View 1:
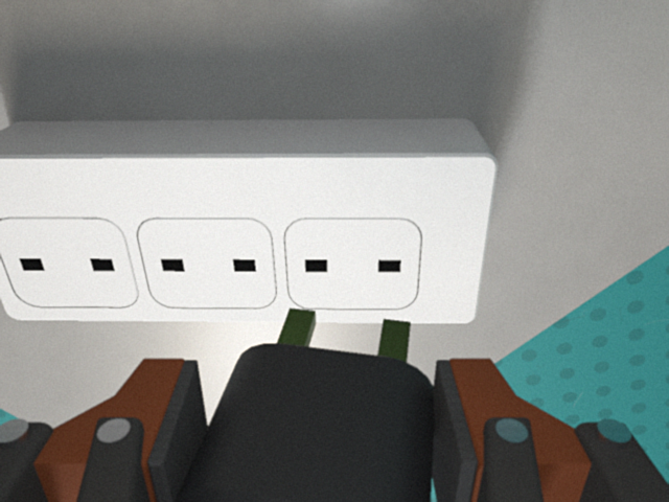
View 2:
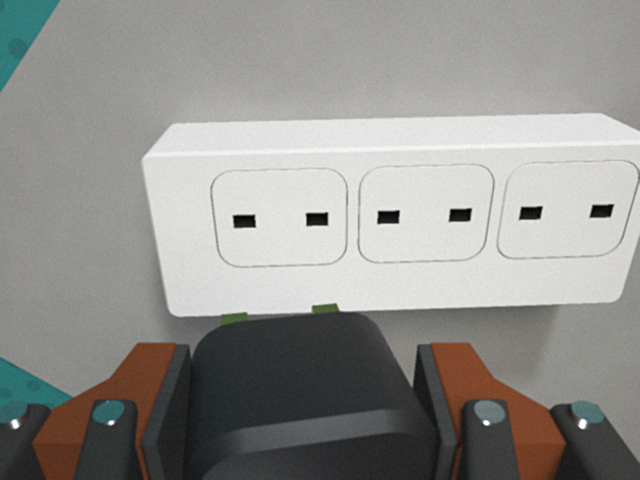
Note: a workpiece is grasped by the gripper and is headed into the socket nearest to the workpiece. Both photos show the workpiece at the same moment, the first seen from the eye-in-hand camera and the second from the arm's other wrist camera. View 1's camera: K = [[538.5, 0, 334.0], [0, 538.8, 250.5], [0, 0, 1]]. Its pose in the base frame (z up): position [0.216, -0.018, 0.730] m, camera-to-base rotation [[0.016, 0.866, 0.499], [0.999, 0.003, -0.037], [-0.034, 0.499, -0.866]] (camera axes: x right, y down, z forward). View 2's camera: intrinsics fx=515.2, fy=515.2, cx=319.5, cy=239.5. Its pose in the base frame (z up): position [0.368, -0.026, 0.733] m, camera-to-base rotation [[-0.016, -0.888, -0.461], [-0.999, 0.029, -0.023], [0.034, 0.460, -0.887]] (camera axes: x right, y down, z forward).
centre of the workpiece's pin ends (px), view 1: (349, 319)
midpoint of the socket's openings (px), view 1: (352, 266)
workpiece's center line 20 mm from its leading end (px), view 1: (333, 385)
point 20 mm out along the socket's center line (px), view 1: (352, 305)
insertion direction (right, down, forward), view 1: [0.03, -0.50, 0.87]
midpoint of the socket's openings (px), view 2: (280, 220)
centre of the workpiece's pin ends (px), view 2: (279, 314)
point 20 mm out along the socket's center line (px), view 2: (278, 252)
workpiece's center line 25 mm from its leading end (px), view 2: (293, 375)
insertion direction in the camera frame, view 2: [-0.03, -0.46, 0.89]
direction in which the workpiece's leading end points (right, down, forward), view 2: [-0.18, -0.36, 0.91]
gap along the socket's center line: 37.1 mm
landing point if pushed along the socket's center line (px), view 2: (284, 244)
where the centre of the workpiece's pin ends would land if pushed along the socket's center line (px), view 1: (350, 242)

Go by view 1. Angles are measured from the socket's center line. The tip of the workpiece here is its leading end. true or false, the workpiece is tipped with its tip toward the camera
true

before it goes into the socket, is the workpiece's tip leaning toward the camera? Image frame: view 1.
yes

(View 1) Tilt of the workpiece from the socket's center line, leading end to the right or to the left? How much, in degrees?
8 deg right

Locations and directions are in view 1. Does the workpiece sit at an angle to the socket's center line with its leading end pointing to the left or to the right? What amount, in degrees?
8 deg right

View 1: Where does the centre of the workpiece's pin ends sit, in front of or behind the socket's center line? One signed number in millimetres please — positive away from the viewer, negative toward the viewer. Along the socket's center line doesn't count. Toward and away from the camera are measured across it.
-8.2

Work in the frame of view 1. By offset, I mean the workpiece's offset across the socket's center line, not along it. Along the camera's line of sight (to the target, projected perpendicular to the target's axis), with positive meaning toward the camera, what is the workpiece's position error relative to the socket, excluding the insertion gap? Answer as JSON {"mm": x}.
{"mm": 8.2}

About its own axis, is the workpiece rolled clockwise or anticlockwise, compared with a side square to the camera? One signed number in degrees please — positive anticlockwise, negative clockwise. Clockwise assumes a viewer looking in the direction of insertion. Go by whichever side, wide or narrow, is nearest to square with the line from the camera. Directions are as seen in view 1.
9

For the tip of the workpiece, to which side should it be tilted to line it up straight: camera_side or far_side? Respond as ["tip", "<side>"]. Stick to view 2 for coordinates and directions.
["tip", "camera_side"]
